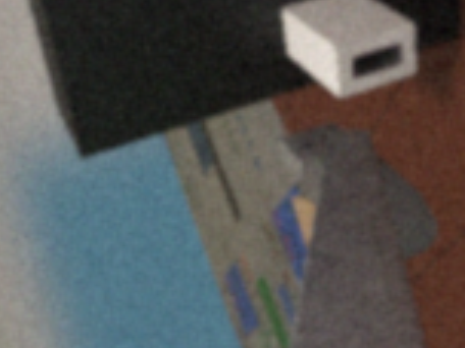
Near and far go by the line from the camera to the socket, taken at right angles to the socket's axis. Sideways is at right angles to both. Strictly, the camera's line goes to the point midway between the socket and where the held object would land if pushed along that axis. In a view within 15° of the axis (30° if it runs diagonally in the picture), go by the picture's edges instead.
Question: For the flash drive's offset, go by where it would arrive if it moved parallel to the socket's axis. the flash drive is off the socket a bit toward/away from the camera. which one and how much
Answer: toward, 17.9 mm
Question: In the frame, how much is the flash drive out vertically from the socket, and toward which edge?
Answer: 21.9 mm, toward the bottom edge
